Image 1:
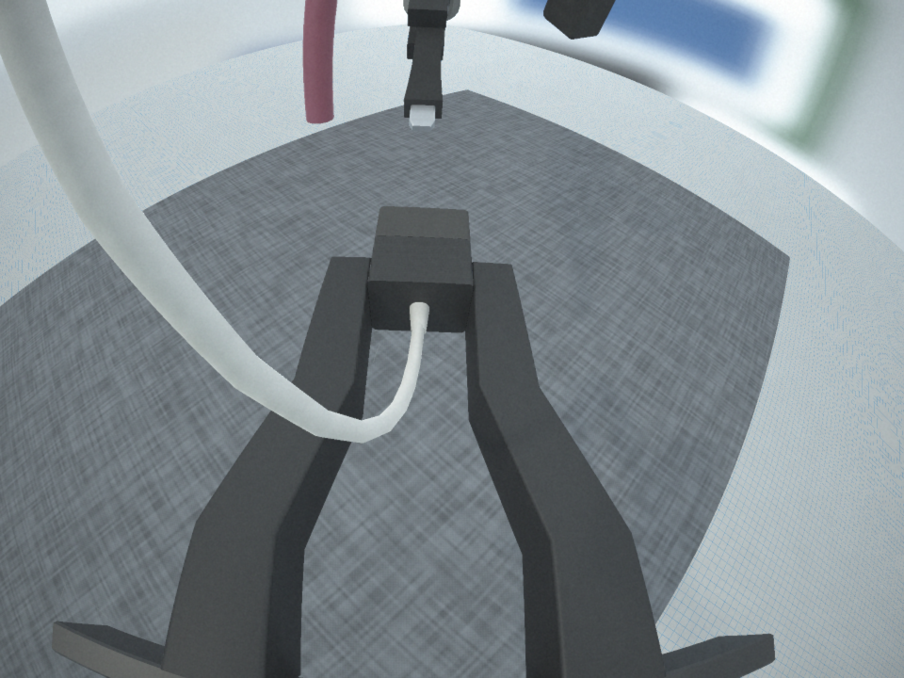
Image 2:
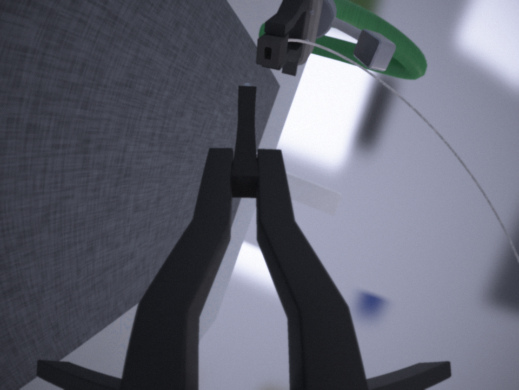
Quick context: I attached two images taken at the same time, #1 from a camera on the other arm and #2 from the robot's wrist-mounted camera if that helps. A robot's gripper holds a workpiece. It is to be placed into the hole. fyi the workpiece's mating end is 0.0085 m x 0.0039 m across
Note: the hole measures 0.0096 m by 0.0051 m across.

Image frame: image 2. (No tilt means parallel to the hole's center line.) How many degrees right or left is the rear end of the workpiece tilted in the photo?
21° right.
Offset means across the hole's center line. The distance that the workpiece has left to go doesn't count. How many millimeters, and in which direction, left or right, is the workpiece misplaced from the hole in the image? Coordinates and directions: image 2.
4.2 mm, right
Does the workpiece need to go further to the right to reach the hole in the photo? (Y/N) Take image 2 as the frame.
N
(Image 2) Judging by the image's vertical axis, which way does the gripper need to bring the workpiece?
Up
